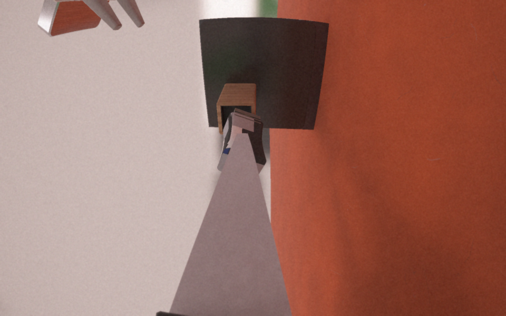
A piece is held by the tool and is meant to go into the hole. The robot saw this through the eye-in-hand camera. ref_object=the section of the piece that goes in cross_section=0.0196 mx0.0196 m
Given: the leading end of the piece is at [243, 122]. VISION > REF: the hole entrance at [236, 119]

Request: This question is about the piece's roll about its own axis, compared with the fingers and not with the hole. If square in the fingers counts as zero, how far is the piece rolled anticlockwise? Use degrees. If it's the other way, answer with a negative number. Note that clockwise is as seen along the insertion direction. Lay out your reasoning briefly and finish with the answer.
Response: Across its tip, its midline runs from [231, 118] to [254, 125]
Square in the fingers, that would run from [230, 122] to [255, 122]
So it's rolled about 22° clockwise
So: -22
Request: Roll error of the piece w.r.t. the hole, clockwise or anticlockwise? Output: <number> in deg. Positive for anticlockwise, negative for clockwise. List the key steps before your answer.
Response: Across its tip, its midline runs from [231, 118] to [254, 125]
Matched to the hole, that would run from [230, 122] to [255, 121]
So it's rolled about 22° clockwise
So: -22
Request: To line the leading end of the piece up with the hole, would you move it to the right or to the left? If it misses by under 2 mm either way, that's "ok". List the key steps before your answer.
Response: Tip at [243, 122], hole at [236, 119]
Gap along the axis ≈ 3.6 mm
Pushed straight in, it lands at [243, 119]
Its miss has a component of 7.2 px to the right
Scale that way ≈ 1.3 px/mm
Offset = 7.2 / 1.3 = 5.5 mm
So: left
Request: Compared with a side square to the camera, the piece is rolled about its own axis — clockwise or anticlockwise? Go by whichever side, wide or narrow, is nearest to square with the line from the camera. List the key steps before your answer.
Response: Across its tip, its midline runs from [231, 118] to [254, 125]
Square to the camera, that would run from [230, 121] to [255, 122]
So it's rolled about 19° clockwise
So: clockwise
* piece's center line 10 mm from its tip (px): [242, 129]
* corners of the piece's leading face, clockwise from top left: [235, 108], [259, 116], [250, 134], [227, 127]
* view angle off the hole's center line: 29°
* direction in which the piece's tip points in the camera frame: [0.00, -0.68, 0.74]
